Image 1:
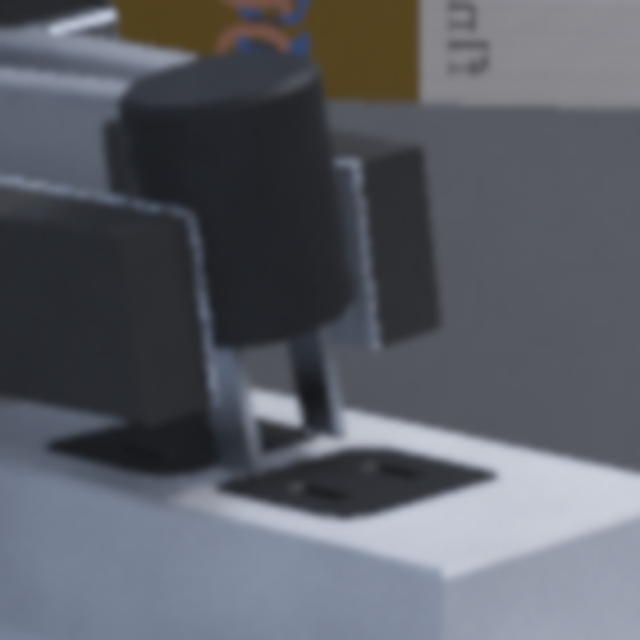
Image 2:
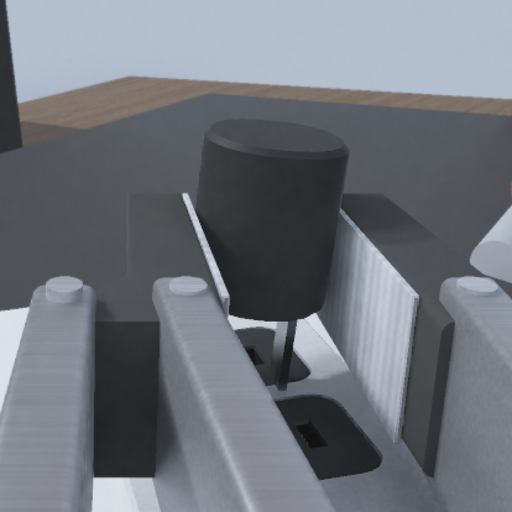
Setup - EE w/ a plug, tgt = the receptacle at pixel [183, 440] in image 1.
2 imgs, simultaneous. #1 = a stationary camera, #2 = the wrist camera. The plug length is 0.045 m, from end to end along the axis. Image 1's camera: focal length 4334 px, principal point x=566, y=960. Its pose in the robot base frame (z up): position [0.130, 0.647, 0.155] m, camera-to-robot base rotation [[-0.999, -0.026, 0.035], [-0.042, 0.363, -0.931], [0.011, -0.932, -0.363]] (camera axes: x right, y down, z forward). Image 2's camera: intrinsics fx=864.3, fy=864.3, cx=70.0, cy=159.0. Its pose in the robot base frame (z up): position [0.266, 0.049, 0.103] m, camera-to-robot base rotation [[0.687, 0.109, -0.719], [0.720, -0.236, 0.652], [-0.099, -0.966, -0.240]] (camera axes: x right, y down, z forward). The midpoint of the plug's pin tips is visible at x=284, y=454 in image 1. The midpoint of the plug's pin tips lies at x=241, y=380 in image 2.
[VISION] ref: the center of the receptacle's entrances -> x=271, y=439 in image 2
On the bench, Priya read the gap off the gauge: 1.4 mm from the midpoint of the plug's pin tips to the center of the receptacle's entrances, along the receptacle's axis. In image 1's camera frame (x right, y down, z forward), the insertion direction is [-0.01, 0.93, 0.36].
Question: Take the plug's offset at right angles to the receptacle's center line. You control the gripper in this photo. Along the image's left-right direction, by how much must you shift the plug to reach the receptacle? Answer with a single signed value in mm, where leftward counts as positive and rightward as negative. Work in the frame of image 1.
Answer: +11.7 mm

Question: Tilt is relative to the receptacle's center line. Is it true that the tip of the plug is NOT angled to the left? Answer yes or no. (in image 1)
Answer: yes

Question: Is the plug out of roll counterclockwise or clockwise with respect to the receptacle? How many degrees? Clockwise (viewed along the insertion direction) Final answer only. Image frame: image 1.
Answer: clockwise, 7°

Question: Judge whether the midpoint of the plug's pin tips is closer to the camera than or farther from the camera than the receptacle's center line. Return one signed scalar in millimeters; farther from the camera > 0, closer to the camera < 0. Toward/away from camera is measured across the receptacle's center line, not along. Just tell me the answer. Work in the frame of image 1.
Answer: -12.1

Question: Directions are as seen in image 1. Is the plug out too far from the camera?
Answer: No

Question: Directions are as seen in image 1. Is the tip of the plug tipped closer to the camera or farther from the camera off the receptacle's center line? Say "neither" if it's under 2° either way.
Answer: farther

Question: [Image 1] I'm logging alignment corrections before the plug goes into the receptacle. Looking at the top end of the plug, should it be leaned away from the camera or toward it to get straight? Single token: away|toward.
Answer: away
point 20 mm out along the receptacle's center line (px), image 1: x=180, y=273
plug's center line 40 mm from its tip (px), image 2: x=272, y=162
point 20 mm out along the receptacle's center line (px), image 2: x=265, y=322
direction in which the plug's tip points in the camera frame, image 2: [-0.07, 0.96, 0.28]
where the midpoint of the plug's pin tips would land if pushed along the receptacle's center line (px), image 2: x=241, y=387
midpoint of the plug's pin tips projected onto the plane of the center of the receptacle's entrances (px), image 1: x=284, y=466

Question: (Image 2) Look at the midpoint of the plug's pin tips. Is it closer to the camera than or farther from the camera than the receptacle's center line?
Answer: farther

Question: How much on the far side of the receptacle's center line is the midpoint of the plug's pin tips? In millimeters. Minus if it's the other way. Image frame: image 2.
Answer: 16.3

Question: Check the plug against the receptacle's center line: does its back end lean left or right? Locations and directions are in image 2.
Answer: right

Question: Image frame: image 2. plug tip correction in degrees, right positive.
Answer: 10
